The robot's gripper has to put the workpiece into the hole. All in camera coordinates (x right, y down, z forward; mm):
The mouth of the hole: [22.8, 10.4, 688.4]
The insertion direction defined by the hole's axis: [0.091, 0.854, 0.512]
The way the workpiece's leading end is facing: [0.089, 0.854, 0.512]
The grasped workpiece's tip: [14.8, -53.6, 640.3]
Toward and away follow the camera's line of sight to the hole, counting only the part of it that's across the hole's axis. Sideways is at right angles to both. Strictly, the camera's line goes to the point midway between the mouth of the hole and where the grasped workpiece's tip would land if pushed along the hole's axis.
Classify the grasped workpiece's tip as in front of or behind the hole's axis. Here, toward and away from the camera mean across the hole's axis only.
in front
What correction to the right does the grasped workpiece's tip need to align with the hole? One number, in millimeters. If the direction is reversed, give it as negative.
0.9
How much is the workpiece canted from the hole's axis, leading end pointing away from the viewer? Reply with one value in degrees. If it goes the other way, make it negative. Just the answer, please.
0.0
